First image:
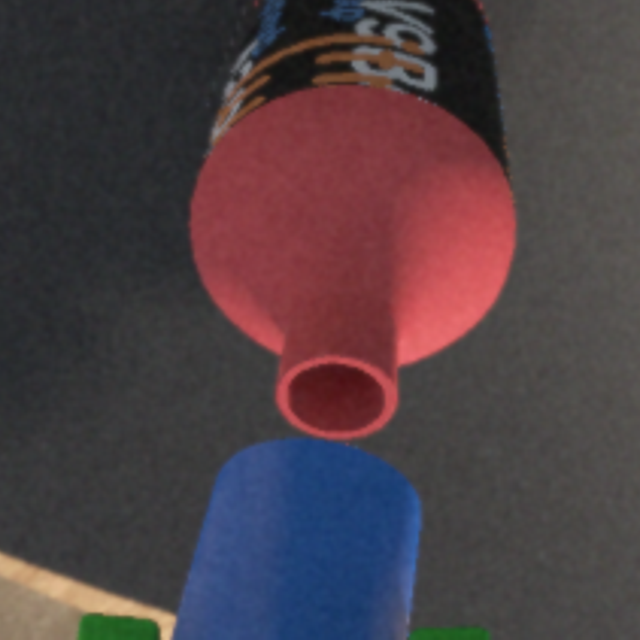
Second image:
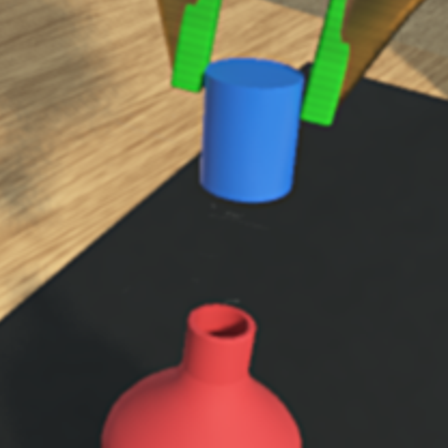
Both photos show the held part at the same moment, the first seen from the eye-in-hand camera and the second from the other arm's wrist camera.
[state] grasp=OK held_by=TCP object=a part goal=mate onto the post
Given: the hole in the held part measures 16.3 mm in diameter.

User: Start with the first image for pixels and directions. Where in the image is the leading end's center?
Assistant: (317, 503)
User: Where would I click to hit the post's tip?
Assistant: (335, 399)
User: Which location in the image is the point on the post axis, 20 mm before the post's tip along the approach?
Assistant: (323, 517)
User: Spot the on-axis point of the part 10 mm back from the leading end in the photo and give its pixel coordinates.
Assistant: (301, 582)
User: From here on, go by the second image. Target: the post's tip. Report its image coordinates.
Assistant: (222, 322)
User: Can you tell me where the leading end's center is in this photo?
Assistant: (245, 182)
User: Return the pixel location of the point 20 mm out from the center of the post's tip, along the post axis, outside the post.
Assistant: (234, 245)
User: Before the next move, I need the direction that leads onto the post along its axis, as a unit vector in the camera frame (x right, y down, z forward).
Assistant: [-0.15, 0.87, 0.47]
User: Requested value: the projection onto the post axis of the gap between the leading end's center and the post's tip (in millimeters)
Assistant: 29
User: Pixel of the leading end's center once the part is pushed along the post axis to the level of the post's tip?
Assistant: (227, 292)
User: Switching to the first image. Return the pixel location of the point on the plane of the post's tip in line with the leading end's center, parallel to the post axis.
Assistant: (337, 319)
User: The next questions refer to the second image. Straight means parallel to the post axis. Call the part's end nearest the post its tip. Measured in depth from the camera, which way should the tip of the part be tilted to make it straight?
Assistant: Toward the camera
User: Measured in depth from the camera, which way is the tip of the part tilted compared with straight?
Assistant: Away from the camera
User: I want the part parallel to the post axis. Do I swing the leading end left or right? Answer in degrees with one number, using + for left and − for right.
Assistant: 4
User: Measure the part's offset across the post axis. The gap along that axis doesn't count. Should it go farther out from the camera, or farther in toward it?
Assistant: Farther in toward the camera, 13 mm.
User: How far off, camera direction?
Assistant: 13 mm too far from the camera.
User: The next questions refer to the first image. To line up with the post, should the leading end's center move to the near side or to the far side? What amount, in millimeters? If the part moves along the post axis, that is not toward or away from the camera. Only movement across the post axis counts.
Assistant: 13 mm to the far side
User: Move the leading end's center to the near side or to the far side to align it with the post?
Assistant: Far side
